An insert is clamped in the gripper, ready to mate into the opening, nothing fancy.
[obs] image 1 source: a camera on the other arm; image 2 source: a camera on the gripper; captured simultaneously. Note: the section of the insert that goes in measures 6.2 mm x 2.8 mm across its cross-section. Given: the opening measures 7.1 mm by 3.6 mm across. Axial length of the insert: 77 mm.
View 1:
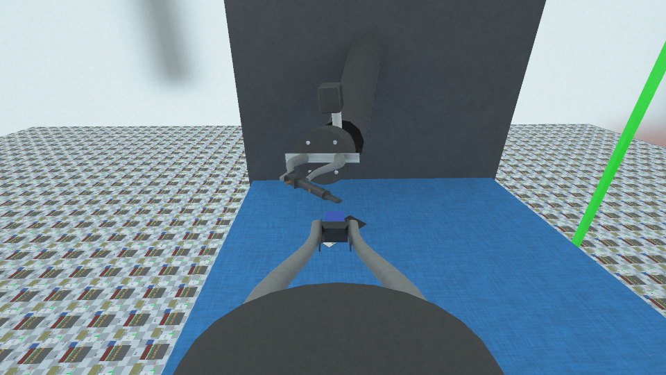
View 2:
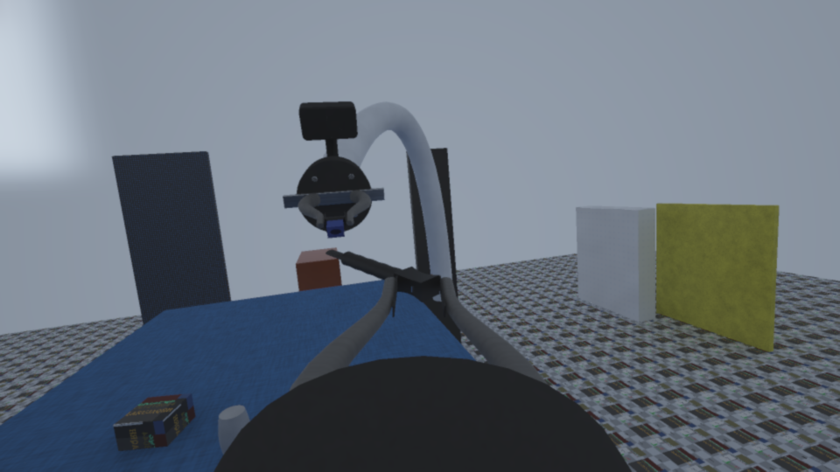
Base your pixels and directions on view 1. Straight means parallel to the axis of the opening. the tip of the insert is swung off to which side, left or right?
right

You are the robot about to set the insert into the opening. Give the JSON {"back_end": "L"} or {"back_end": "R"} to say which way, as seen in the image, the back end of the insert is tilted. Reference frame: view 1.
{"back_end": "L"}

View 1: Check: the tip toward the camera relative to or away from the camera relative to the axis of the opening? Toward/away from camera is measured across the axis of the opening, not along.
away

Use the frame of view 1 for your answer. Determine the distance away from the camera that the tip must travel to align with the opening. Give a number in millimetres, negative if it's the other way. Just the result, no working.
-2.3

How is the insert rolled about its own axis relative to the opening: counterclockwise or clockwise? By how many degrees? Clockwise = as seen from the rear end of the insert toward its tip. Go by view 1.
clockwise, 2°
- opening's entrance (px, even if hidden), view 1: (334, 216)
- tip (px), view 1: (339, 201)
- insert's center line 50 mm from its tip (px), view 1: (305, 185)
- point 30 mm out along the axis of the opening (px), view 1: (334, 200)
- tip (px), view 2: (330, 252)
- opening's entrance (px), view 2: (335, 232)
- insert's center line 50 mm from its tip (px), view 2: (388, 273)
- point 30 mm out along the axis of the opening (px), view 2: (335, 245)
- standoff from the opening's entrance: 33.7 mm
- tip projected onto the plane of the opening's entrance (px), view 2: (330, 235)
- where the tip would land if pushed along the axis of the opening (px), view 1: (340, 220)
